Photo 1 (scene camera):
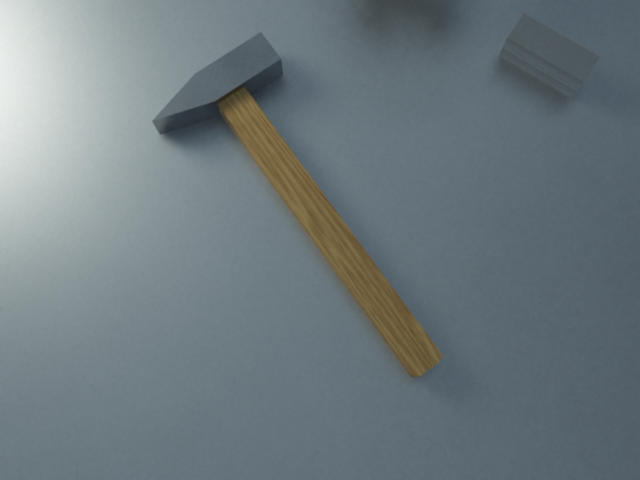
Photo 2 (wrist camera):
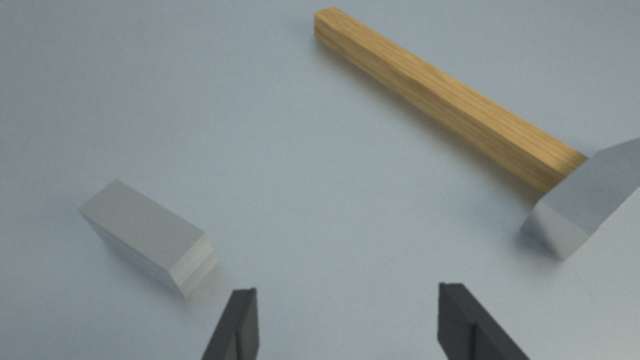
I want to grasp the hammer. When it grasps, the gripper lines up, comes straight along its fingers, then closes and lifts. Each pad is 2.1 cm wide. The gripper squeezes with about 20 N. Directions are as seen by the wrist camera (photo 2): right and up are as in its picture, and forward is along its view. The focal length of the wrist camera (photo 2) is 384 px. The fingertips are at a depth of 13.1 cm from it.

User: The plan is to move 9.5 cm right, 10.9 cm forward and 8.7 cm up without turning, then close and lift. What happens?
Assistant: It slips out of the fingers as they lift.

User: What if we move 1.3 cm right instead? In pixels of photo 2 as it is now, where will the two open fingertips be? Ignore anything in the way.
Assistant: (297, 316) and (476, 311)

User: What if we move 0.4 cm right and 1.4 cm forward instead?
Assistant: (274, 303) and (435, 298)
